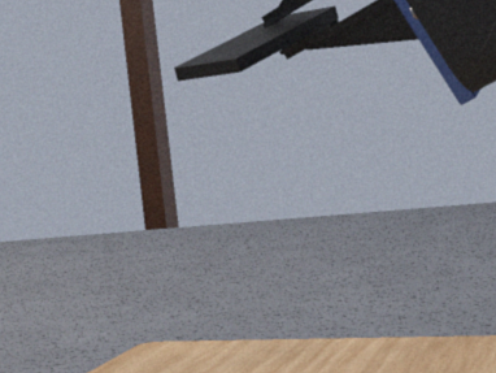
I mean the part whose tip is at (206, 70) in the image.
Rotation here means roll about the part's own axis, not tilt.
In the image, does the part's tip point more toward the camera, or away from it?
toward

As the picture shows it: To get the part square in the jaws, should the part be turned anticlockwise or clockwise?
anticlockwise

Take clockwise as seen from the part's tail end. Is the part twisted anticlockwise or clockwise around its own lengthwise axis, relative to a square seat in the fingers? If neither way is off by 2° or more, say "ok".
anticlockwise
